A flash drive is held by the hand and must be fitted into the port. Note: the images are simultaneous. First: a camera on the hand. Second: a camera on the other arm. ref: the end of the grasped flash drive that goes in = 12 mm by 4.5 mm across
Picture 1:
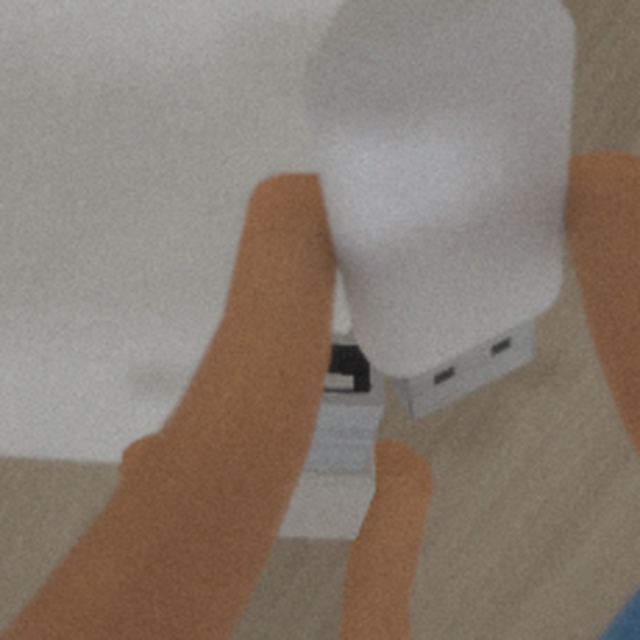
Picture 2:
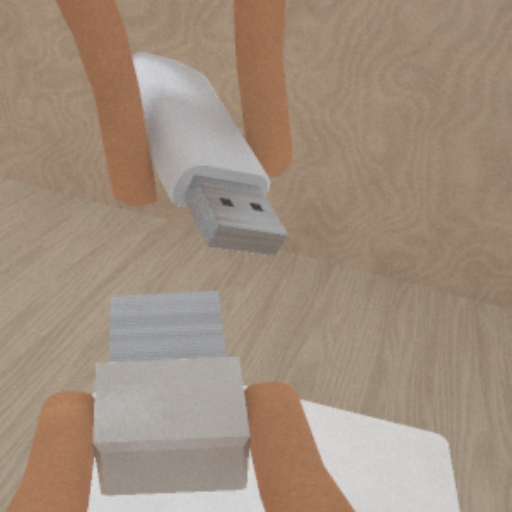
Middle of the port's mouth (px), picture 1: (303, 366)
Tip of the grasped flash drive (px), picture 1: (461, 369)
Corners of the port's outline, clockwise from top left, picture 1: (236, 338), (369, 346), (371, 394), (234, 387)
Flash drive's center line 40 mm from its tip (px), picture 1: (441, 88)
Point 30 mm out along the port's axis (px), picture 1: (354, 169)
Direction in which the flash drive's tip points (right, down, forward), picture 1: [0.07, 0.63, 0.78]
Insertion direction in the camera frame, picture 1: [-0.18, 0.67, 0.72]
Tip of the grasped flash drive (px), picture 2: (248, 241)
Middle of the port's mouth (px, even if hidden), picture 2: (165, 312)
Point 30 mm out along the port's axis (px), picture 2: (159, 188)
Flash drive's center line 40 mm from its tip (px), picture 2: (169, 95)
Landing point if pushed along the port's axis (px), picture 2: (255, 284)
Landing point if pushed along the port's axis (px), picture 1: (439, 419)
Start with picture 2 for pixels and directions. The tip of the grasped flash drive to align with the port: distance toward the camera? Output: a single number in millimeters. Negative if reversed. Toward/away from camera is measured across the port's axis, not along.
-3.6
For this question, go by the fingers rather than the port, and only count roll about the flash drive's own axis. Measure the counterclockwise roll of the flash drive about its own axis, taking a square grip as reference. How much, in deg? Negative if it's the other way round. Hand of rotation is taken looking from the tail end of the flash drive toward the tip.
25
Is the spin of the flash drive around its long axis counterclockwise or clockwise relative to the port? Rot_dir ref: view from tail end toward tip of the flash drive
Counterclockwise
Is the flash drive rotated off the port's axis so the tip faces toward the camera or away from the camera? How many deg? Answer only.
Away, 5°
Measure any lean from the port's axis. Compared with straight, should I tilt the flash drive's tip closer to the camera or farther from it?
Closer to the camera.
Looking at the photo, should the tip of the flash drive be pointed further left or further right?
It should be pointed further left.
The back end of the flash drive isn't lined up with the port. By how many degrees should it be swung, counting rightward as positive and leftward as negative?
+14°
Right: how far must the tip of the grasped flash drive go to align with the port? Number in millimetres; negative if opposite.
-13.0
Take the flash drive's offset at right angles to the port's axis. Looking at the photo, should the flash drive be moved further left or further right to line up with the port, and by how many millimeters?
Further left, 13.0 mm
